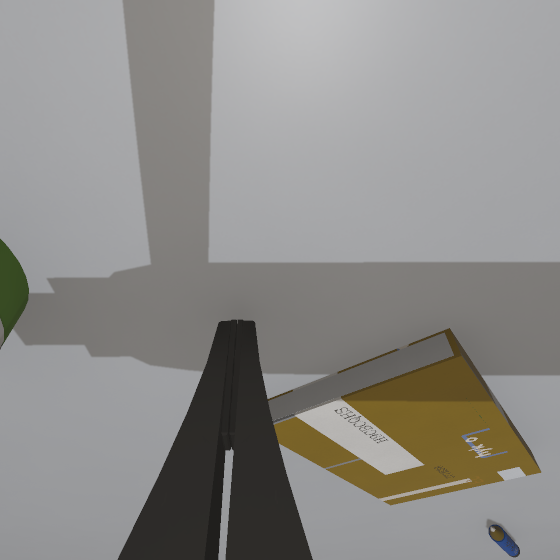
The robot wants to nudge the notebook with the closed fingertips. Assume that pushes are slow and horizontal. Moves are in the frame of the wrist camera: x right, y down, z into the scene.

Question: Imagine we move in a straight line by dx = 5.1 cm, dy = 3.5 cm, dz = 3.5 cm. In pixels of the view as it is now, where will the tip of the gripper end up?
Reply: (373, 404)

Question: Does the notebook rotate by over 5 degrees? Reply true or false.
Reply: false
